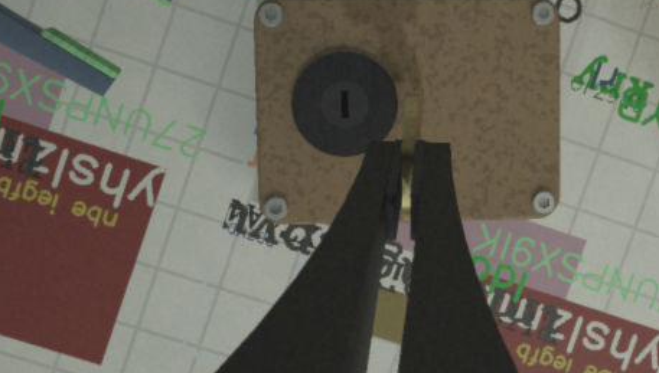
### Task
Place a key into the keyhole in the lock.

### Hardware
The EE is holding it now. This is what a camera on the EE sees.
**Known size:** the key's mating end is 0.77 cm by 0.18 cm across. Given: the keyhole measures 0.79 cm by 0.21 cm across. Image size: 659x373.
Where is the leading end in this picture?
[420, 92]
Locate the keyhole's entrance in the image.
[344, 104]
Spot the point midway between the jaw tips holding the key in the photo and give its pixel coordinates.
[410, 160]
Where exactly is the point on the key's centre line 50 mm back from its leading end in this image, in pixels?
[409, 175]
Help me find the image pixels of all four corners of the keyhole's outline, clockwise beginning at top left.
[340, 90], [348, 90], [348, 118], [341, 118]
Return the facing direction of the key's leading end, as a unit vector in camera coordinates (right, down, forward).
[0.00, -0.41, 0.91]
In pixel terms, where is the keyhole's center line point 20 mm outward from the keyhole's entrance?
[338, 107]
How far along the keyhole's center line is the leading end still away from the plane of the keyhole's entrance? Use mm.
Can't tell exactly when looking along the axis: about 0 to 13 mm. A look from the side would settle it.
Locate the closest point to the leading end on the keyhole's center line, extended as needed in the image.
[344, 104]
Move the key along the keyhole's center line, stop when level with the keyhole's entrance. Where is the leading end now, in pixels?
[420, 91]
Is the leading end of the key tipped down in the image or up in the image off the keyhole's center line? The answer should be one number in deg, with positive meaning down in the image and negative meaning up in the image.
-21
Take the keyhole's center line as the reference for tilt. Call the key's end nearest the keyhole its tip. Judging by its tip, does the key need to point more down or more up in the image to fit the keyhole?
down
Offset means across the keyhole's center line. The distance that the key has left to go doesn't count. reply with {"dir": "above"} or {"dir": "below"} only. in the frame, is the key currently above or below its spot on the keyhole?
{"dir": "above"}
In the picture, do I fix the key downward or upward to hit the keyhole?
Fix it downward in the picture.
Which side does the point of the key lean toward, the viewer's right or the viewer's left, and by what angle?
The viewer's right, 4°
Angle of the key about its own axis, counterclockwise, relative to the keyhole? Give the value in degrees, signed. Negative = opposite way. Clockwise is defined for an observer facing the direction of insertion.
-1
